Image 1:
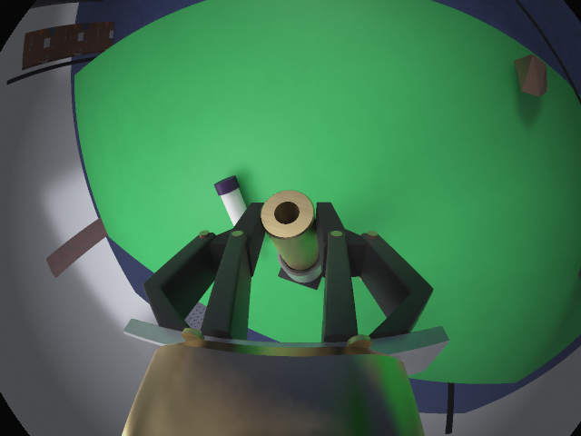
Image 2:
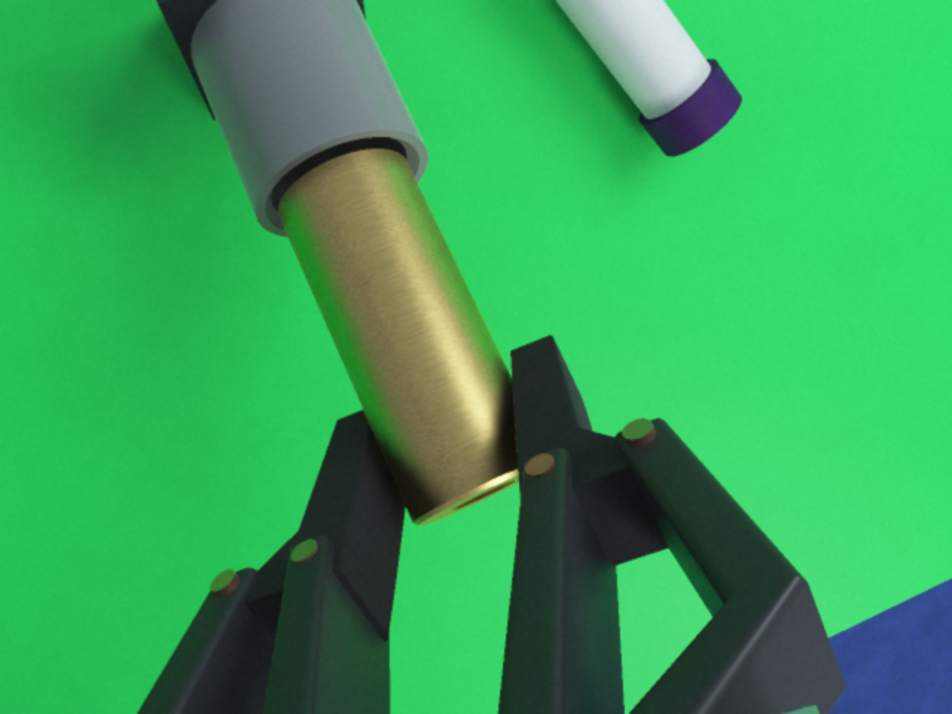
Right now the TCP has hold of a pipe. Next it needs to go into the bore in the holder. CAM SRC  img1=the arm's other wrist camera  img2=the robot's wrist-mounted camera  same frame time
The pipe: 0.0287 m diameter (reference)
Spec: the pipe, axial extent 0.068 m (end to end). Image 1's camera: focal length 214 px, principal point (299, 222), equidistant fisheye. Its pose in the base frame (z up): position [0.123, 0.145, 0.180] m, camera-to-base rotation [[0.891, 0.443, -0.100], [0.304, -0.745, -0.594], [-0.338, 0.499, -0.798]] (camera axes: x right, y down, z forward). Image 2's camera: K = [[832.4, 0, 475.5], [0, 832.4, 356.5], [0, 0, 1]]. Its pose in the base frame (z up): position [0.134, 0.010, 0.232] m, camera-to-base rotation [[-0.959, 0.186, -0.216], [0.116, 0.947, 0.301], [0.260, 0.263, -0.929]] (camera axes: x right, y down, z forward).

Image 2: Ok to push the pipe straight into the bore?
Yes. It's lined up and straight, so guide it straight in.
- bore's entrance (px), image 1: (300, 252)
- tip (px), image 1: (300, 252)
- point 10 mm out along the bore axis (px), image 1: (299, 249)
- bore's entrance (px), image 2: (344, 188)
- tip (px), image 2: (344, 191)
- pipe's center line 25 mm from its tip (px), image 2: (392, 296)
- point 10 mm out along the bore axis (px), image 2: (362, 229)
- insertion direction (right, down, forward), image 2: [-0.41, -0.88, 0.24]
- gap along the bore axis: 0.5 mm
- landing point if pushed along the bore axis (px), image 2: (343, 189)
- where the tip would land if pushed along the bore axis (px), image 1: (300, 252)

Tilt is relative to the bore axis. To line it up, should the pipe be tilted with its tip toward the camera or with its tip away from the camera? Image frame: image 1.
Tilt it 1.5° with its tip away from the camera.

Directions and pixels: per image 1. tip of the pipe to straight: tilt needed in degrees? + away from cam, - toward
+1.5°

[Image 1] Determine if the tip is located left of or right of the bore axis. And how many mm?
0.3 mm right
